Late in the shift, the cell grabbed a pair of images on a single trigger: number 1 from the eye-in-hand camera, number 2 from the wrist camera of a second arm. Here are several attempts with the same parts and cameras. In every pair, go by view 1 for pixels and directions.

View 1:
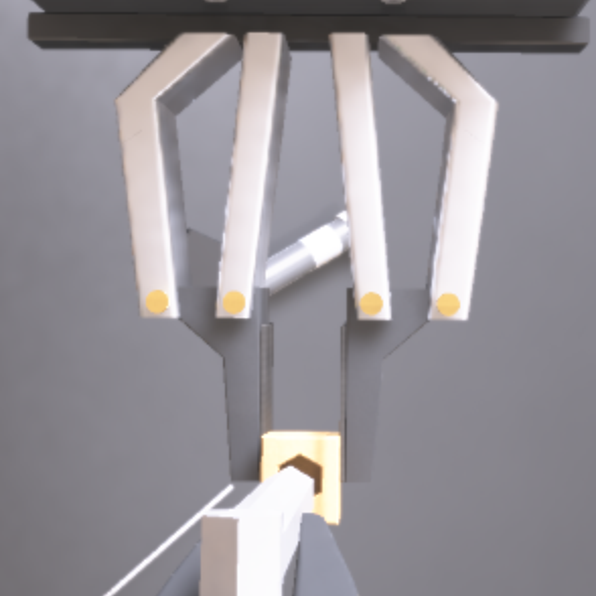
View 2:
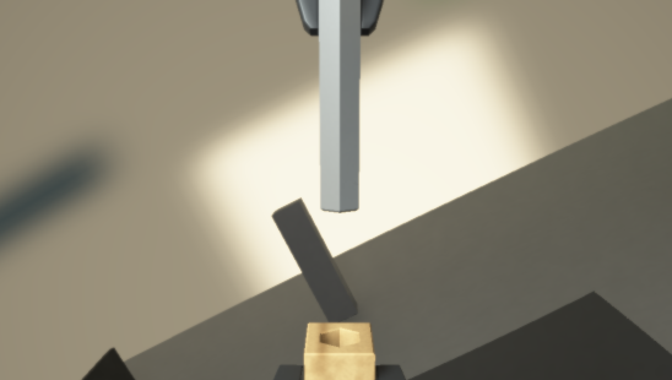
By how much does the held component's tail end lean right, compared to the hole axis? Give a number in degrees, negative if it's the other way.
0
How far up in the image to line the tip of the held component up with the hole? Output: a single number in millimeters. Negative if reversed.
0
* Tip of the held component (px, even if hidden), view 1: [289, 493]

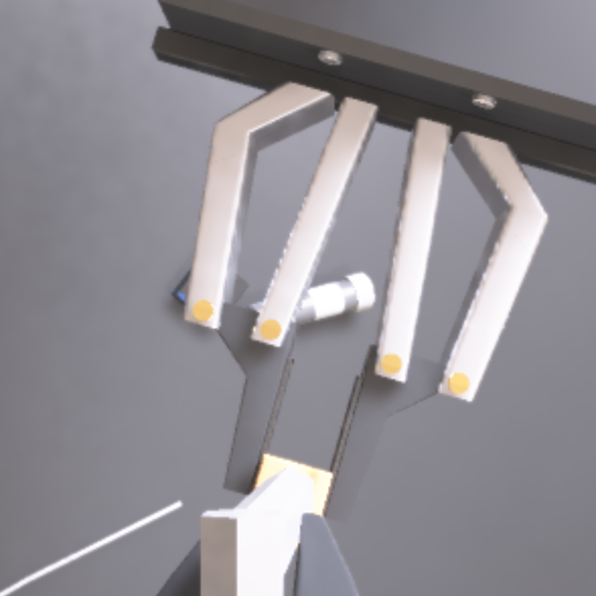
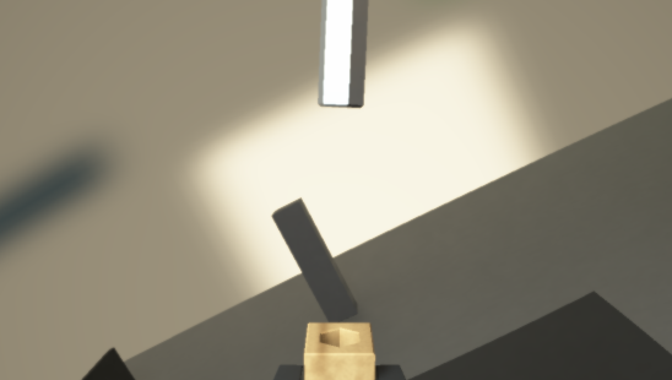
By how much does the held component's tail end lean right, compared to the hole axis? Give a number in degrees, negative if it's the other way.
-3
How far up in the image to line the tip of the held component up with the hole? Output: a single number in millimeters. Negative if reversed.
-4
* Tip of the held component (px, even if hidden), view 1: [289, 493]

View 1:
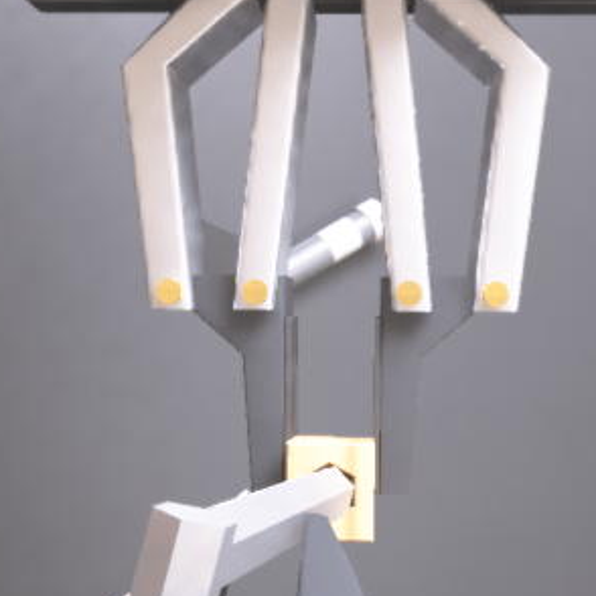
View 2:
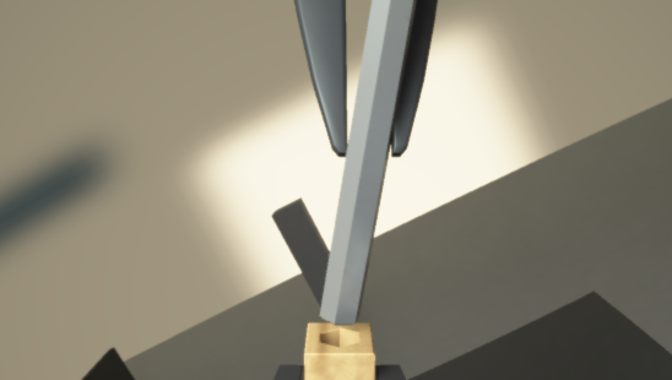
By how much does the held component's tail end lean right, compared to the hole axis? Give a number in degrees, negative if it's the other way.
-9
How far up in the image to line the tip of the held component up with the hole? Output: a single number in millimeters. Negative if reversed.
0
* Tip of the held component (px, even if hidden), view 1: [328, 493]
